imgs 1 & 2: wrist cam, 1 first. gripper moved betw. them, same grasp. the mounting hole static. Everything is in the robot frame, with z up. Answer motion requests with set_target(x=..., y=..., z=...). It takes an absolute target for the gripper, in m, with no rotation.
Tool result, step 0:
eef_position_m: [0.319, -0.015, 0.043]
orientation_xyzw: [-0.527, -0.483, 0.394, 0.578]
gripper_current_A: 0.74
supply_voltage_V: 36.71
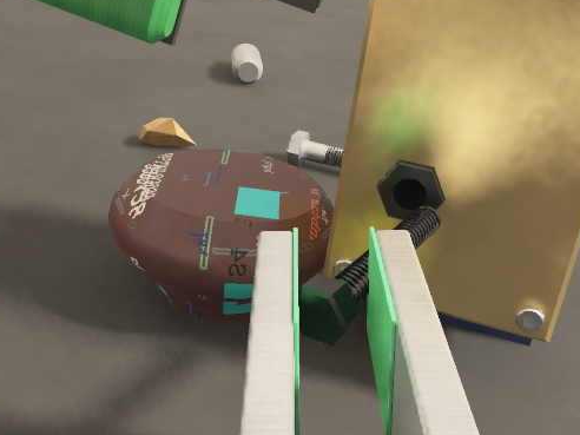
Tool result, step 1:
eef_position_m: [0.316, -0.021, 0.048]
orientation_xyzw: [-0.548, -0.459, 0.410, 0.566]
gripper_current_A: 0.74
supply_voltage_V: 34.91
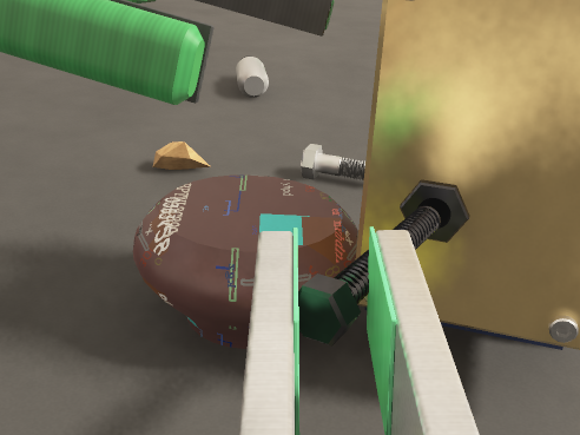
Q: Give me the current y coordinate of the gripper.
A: -0.021
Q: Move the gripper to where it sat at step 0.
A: set_target(x=0.319, y=-0.015, z=0.043)
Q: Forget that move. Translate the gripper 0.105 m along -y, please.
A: set_target(x=0.316, y=-0.126, z=0.048)
